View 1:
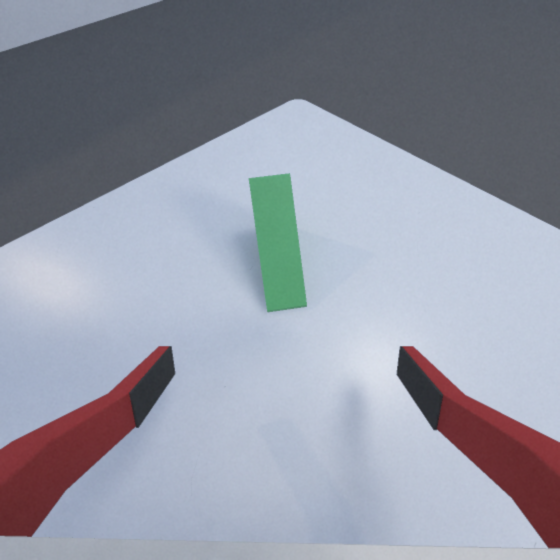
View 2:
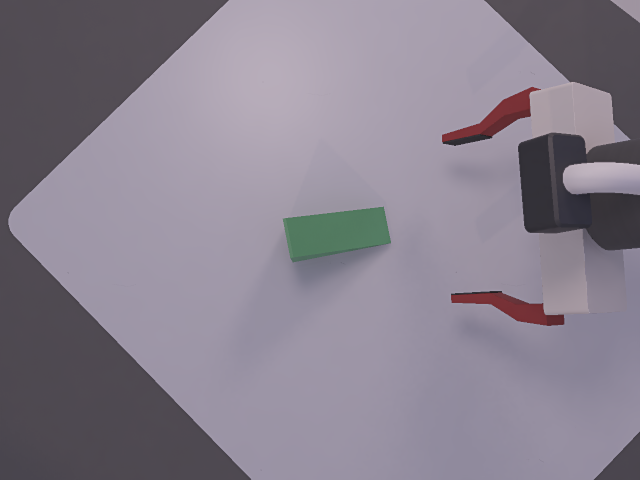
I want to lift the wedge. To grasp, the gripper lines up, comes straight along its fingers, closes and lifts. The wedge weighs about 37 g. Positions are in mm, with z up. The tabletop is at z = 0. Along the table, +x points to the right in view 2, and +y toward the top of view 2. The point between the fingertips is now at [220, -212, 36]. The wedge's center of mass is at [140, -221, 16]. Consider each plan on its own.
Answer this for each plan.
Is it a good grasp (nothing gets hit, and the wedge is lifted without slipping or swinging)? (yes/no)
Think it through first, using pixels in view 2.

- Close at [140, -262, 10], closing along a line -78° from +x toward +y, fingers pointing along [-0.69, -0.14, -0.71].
Open fingertips: [310, 230] and [339, 371]
Their height above the table: 10 mm
Way in: a finger hits the wedge at [340, 213].
Answer: no

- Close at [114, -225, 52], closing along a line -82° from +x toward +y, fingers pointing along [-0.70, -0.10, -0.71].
Open fingertips: [269, 161] and [292, 313]
Their height above the table: 52 mm
Way in: clear.
Between the pads: nothing. They close 2 mm short of it.
Answer: no
